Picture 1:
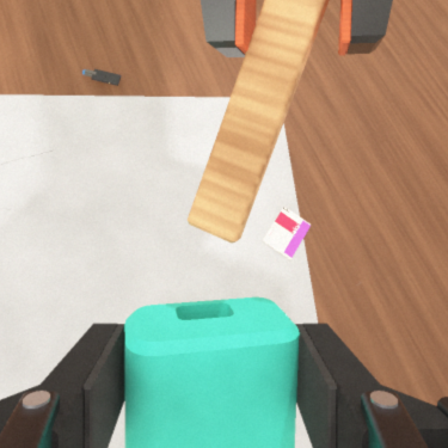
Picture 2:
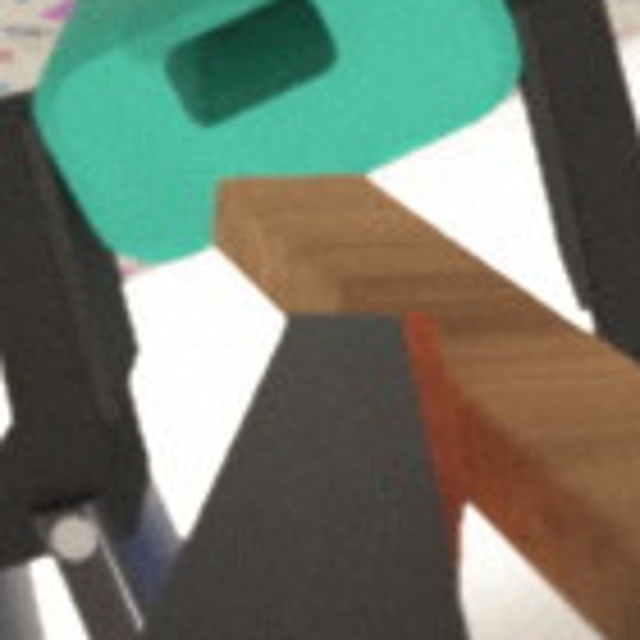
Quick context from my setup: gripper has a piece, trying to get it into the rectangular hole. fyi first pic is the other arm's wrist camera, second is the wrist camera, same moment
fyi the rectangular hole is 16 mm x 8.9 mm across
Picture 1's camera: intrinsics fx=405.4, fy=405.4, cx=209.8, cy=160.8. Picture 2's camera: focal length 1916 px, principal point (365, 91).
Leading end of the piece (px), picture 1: (212, 232)
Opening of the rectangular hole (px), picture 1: (204, 311)
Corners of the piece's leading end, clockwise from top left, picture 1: (188, 224), (195, 221), (236, 239), (232, 243)
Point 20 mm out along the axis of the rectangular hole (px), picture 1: (205, 241)
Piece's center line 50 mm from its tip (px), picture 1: (280, 44)
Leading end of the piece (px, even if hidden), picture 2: (290, 212)
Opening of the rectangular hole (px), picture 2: (251, 59)
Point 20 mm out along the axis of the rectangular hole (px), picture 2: (247, 116)
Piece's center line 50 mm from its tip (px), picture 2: (550, 428)
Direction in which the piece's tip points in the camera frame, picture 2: [-0.35, -0.21, 0.91]
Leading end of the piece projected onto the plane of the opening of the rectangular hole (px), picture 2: (289, 129)
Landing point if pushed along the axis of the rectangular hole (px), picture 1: (211, 324)

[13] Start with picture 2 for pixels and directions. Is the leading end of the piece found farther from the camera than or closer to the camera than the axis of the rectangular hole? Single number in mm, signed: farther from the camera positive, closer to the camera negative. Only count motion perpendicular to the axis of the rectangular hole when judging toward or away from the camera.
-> 6.9

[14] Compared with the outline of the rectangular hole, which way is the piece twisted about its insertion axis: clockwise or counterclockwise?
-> It's twisted clockwise.

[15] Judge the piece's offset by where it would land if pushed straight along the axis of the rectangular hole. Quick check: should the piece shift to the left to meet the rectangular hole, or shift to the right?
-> It should shift to the left.

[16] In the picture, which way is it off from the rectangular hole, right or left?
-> right

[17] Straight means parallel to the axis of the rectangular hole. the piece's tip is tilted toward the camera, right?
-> no

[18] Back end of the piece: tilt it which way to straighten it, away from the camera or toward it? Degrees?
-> Away from the camera, 3.1°

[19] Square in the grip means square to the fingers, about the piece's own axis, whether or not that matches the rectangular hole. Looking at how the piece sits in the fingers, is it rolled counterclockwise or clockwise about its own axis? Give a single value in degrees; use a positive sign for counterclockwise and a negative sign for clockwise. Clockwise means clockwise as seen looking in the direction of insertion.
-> -2.0

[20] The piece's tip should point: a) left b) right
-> b

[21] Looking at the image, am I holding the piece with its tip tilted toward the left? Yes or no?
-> Yes

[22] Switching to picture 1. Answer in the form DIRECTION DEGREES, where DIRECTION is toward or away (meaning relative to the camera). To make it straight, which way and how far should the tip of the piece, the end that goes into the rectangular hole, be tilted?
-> toward 2.0

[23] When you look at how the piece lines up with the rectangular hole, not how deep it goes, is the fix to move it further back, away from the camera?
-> Yes

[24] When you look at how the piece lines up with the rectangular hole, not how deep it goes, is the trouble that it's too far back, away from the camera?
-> No
